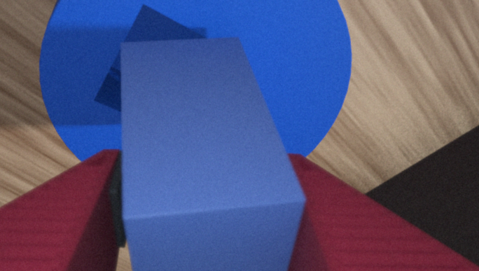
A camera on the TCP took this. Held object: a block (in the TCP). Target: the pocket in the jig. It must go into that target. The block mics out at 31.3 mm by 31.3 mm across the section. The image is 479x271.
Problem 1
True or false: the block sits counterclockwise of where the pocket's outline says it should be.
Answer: True.

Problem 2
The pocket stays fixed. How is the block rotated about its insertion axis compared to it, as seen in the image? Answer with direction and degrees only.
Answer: counterclockwise 31 degrees

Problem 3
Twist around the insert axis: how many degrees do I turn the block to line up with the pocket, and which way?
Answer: 31°, clockwise

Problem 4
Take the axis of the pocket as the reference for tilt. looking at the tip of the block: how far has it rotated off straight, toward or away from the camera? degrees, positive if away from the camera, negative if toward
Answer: -2°

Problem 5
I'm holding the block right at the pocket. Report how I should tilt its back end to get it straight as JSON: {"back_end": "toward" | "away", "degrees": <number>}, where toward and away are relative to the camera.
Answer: {"back_end": "toward", "degrees": 2}

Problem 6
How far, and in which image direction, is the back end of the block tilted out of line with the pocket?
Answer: 3° to the right

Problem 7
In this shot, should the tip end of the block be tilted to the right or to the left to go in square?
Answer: It should be tilted to the right.

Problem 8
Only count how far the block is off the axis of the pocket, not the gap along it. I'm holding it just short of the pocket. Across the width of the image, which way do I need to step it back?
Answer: To the left.

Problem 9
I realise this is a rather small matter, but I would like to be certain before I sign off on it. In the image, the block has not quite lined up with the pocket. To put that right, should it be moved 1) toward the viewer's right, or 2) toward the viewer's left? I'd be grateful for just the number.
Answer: 2

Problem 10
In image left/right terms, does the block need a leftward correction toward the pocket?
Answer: Yes
